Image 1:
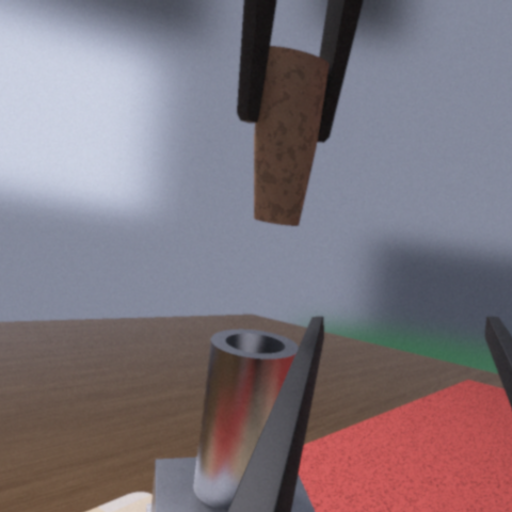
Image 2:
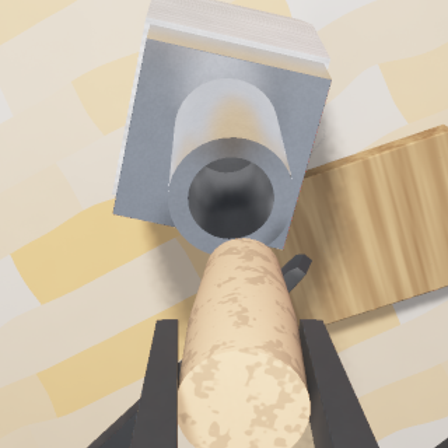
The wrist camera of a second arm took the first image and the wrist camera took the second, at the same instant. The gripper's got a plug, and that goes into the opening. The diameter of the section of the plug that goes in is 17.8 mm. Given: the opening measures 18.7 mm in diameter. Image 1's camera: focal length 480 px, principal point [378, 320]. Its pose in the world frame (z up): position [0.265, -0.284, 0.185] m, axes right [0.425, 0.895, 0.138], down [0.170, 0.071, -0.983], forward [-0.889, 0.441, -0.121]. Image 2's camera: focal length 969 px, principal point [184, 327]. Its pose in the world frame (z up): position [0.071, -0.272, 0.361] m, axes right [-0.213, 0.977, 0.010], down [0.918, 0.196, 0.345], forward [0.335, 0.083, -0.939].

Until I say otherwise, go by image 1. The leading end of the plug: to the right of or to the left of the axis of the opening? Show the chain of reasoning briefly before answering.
Tip at [276, 221], opening at [255, 343]
Gap along the axis ≈ 38.9 mm
Pushed straight in, it lands at [259, 342]
Its miss has a component of 3.2 px right
Scale that way ≈ 3.21 px/mm
Offset = 3.2 / 3.21 = 1.0 mm
Answer: right

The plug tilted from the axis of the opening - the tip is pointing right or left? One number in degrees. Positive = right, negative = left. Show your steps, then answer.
Tip at [276, 221]
30 mm back along its center line: [288, 116]
If it were straight, that would be at [291, 117]
The difference has a component of 3.1 px left
At about 3.61 px/mm, that's 3.1 / 3.61 = 0.9 mm
Its rear end leans asin(0.9 / 30) = 2° that way, so its tip points right
Answer: 2

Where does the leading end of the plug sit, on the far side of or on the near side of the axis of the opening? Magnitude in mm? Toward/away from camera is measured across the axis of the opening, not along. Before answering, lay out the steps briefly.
Image 1: tip at [276, 221], opening at [255, 343]
Image 2: tip at [242, 272], opening at [230, 199]
Let g be the gap along the axis, d the offset away from image 1's camera, and s the offset to the right in image 1
s ≈ 1.0 mm
In image 1 it looks 37.0 mm out along the axis: 0.95 g + 0.32 d = 37.0
In image 2 it looks 13.3 mm out along the axis: 0.35 g - 0.81 d + 0.47 s = 13.3
Solving: g = 38.7 mm, d = 0.9 mm
Answer: far side, 0.9 mm

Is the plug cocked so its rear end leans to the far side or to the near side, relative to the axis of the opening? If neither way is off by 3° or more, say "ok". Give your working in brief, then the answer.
If it were straight, the plug would be seen about 85° from end-on
It's seen about 84° from end-on
Its rear end leans 85 - 84 = 1° to the near side, so its tip points to the far side
Answer: ok
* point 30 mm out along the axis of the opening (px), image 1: [269, 250]
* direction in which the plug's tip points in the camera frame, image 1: [-0.17, 0.95, 0.27]
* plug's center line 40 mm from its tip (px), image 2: [242, 389]
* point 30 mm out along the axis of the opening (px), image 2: [234, 254]
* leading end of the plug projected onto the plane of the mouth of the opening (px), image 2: [236, 198]
